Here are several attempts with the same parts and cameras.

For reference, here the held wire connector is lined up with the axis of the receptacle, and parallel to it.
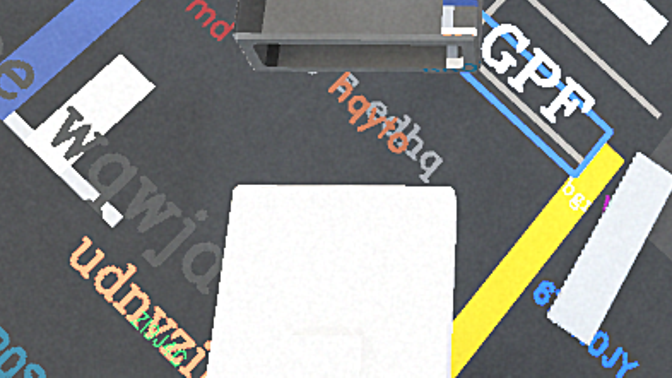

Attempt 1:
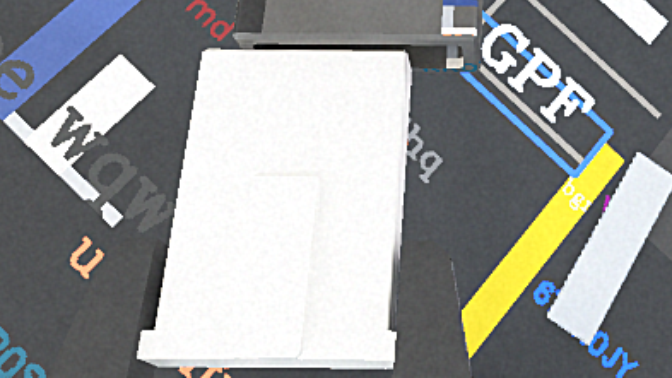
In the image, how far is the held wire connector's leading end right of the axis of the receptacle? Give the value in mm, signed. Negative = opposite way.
-4
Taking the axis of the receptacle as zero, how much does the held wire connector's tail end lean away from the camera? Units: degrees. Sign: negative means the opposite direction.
0.0
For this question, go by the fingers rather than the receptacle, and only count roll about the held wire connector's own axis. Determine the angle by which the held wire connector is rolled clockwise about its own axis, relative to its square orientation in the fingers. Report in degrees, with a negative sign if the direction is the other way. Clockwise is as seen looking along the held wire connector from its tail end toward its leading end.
0.0
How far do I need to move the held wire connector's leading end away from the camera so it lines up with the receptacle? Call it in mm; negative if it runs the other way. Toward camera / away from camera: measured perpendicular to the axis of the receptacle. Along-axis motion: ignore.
-1

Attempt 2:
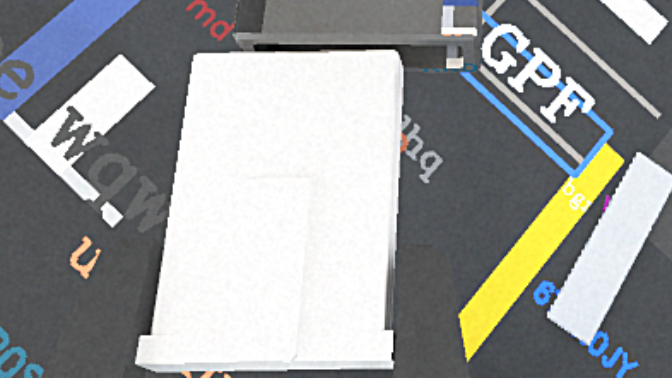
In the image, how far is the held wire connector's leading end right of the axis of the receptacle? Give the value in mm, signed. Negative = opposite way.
-5
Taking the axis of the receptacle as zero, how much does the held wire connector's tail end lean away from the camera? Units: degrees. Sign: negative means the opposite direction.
0.1
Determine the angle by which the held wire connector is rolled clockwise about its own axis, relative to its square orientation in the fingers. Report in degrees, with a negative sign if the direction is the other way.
-5.0
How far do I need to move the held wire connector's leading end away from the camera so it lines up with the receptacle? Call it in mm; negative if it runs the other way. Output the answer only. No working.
-1

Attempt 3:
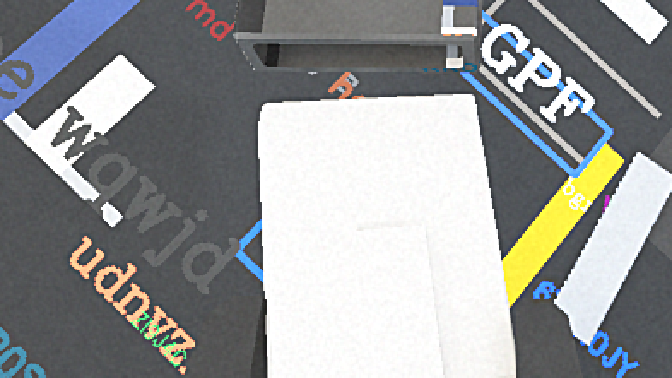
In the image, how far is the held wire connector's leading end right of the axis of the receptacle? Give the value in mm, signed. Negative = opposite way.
1
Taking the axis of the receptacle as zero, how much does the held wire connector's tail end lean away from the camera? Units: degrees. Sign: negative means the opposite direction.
-5.3
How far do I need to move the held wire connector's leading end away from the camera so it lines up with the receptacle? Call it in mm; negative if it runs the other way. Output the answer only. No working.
1

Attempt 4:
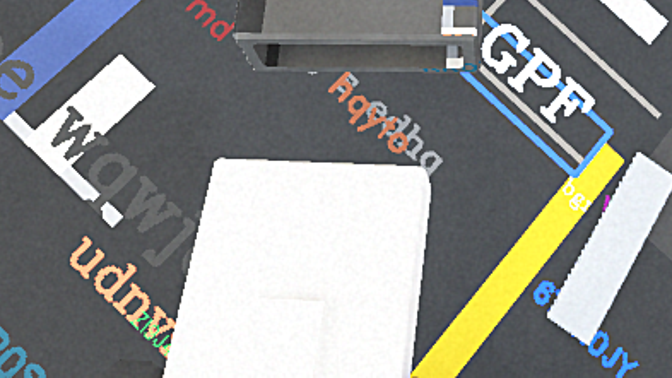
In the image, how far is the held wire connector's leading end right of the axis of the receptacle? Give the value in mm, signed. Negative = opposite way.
-2
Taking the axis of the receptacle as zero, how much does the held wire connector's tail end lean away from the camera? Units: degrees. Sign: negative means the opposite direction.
-4.9
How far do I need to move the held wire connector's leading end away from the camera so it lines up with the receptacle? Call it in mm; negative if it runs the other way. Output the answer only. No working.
-2

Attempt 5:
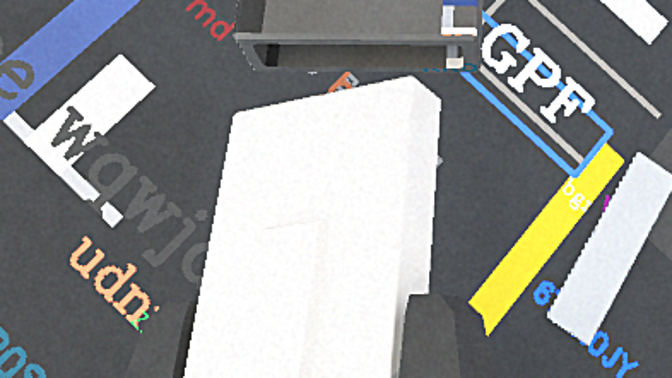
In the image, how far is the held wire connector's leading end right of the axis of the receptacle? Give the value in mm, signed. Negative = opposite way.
-2
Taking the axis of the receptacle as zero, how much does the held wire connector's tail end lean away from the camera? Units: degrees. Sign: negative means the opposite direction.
-5.7
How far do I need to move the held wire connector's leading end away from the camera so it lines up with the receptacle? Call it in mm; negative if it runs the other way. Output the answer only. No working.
2
